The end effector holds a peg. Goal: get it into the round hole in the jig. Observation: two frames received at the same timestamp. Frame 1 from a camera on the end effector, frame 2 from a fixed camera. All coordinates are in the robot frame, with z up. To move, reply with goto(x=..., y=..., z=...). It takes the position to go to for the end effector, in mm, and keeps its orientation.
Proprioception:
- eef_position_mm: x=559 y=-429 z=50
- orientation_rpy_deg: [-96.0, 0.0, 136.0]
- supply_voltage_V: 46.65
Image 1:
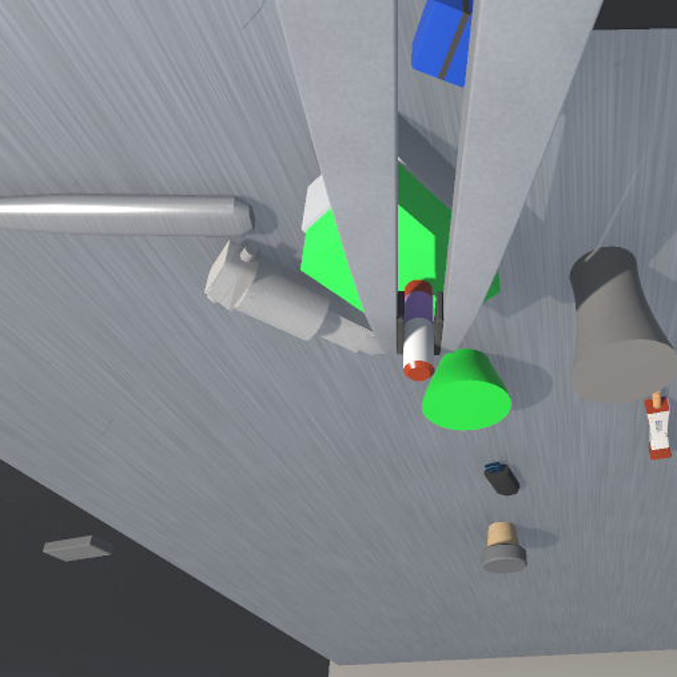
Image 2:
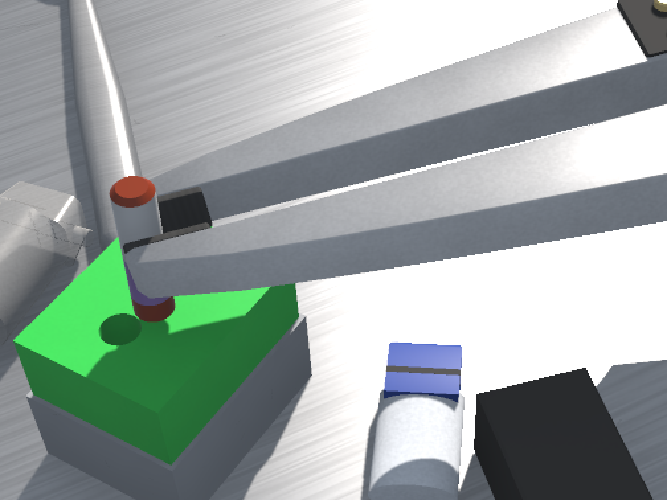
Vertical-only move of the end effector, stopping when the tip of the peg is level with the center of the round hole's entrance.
goto(x=559, y=-429, z=48)
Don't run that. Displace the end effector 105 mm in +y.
goto(x=559, y=-324, z=50)
